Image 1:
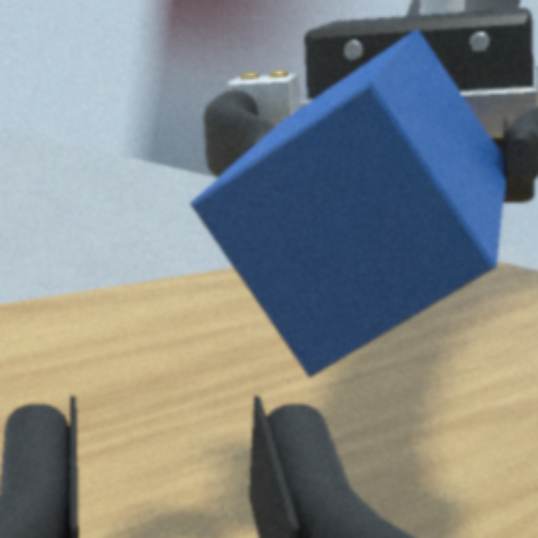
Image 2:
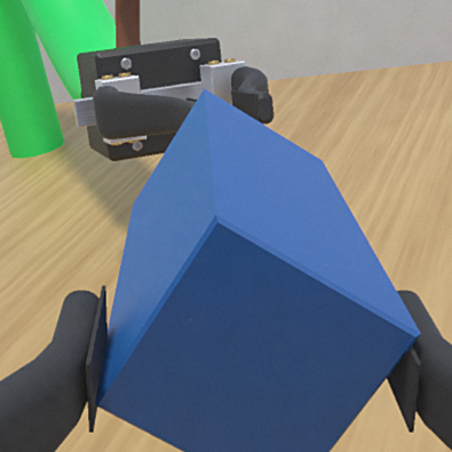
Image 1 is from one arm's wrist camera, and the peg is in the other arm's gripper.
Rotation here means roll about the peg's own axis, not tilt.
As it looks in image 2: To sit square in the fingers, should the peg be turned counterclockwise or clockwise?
Counterclockwise
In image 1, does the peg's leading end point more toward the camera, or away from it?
Toward
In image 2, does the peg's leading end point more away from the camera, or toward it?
Away
